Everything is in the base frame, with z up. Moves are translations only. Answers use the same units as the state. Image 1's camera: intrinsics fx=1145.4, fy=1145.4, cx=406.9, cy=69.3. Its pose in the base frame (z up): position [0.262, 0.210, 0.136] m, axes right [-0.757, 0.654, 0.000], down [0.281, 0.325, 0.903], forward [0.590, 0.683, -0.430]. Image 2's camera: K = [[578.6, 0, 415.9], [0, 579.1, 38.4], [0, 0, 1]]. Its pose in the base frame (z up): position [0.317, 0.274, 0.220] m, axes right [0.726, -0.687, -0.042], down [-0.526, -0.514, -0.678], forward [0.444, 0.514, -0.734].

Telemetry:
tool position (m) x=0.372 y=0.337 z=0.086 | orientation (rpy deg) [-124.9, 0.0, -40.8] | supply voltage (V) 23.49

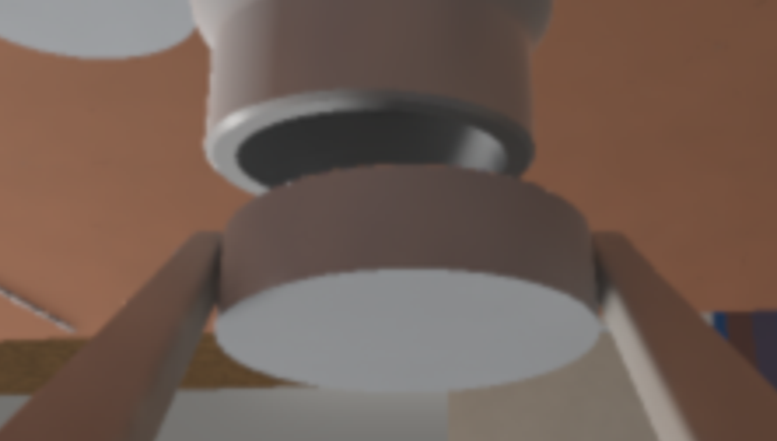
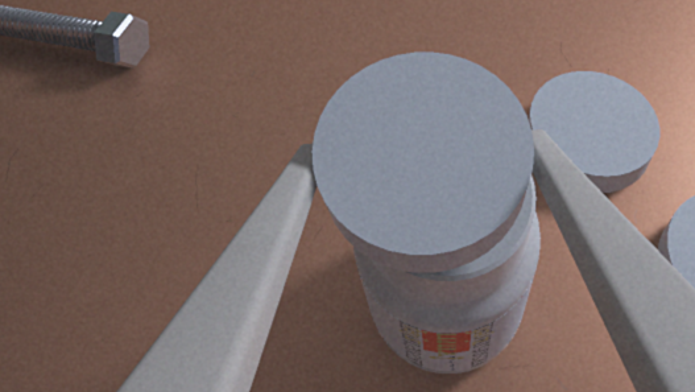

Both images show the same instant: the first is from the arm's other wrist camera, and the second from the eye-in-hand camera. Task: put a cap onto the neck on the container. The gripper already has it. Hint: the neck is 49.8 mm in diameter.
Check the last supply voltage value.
23.49 V
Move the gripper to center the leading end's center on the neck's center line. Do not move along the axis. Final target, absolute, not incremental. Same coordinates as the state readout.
x=0.376 y=0.334 z=0.086
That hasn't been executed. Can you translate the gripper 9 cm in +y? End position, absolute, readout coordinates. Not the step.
x=0.372 y=0.427 z=0.086
